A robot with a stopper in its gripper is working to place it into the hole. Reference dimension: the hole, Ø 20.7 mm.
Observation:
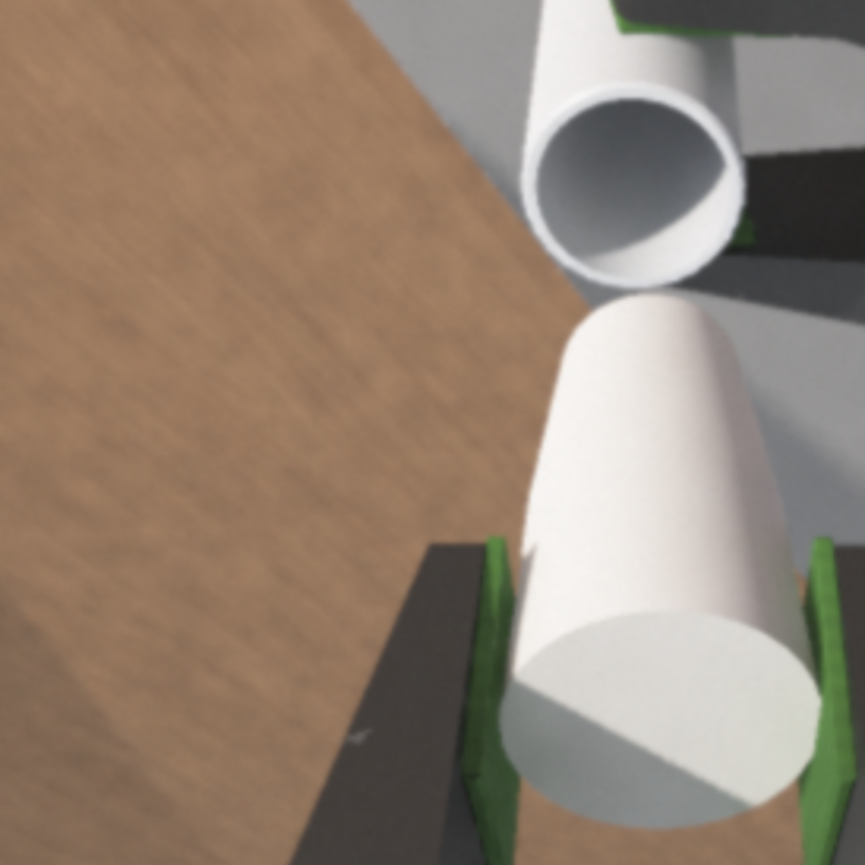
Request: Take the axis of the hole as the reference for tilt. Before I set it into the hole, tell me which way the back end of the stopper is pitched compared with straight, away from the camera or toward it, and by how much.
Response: Toward the camera by 8.5°
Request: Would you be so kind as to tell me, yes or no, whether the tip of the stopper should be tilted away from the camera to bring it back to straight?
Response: No
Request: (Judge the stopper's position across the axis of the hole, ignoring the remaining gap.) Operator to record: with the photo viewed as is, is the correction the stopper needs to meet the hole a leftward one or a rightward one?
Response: Leftward
